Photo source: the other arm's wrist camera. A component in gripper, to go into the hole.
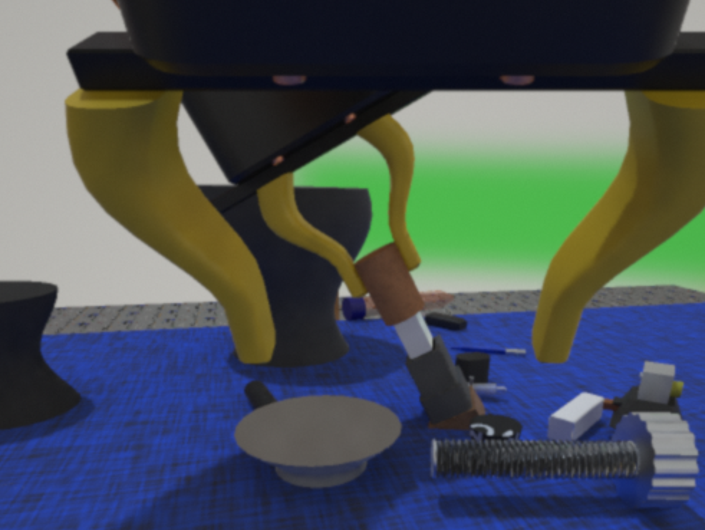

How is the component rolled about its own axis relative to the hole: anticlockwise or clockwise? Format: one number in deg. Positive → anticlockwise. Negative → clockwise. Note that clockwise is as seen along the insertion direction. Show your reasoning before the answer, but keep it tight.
Across its tip, its midline runs from (412, 352) to (432, 343)
Matched to the hole, that would run from (412, 352) to (432, 343)
So it's rolled about 0°
So: 0

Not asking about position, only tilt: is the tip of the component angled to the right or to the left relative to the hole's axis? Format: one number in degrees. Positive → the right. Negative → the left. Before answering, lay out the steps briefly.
Tip at (422, 348)
50 mm back along its center line: (377, 259)
If it were straight, that would be at (378, 258)
The difference has a component of 0.9 px to the left
At about 2.06 px/mm, that's 0.9 / 2.06 = 0.4 mm
Its tail end leans asin(0.4 / 50) = 0° that way
So: 0

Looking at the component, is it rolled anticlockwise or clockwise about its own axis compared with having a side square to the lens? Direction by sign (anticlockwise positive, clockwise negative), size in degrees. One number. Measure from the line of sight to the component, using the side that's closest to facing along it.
-9

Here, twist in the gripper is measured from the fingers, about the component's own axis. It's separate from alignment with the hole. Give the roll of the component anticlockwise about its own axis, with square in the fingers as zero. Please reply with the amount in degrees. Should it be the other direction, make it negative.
-5

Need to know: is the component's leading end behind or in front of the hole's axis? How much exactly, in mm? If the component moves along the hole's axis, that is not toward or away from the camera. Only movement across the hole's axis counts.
Can't tell exactly from this view: probably between 12.0 mm in front and 1.0 mm behind. A closer look or another angle would help.

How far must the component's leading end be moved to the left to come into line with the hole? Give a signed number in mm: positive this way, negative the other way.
-0.3

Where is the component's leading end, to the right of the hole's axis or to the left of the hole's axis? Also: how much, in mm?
0.3 mm left

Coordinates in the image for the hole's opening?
(422, 348)

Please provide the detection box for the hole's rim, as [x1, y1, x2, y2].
[410, 337, 434, 360]

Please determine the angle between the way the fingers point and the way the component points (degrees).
2

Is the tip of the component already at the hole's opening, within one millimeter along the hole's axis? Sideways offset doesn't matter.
yes

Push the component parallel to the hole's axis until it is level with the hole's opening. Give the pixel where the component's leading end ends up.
(422, 349)
